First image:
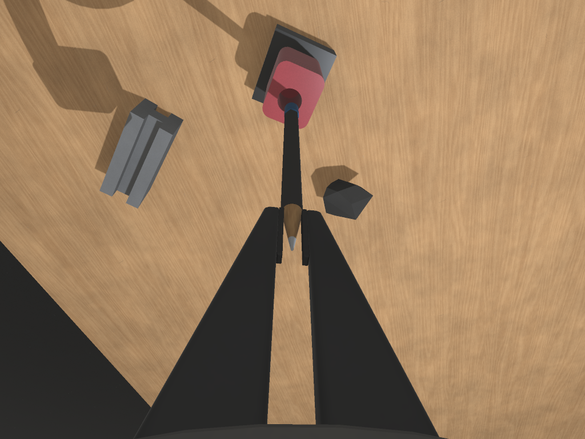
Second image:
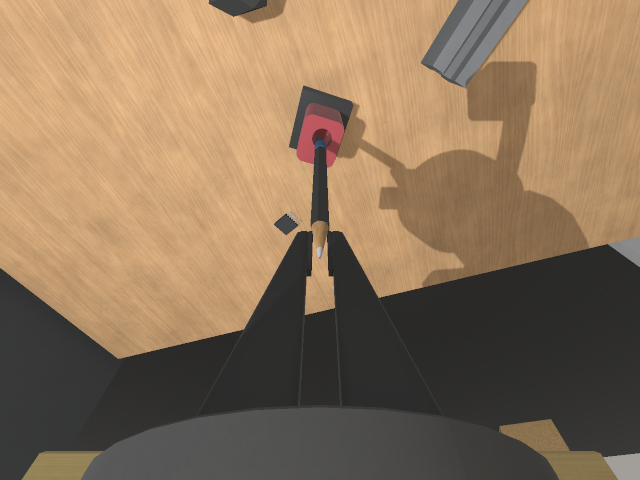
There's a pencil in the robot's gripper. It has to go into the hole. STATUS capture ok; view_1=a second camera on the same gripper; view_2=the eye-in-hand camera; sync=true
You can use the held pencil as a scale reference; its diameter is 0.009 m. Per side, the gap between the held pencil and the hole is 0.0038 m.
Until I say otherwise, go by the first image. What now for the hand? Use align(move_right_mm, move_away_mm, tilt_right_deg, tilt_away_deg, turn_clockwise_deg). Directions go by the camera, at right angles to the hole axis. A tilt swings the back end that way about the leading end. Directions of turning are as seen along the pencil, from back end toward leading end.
align(-1.3, 0.1, 0, 0, 0)
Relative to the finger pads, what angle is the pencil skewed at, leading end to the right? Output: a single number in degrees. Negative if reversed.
0
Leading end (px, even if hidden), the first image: (291, 109)
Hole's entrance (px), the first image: (289, 100)
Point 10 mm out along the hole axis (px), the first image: (289, 105)
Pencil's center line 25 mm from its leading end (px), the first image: (291, 122)
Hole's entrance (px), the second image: (322, 138)
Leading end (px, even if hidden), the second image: (320, 145)
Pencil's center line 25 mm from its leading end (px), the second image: (320, 156)
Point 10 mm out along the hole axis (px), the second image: (322, 142)
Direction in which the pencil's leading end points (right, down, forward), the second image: [0.00, -0.58, 0.82]
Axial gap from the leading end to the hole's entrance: 17.4 mm
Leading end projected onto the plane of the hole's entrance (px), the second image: (320, 139)
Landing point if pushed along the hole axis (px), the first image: (291, 100)
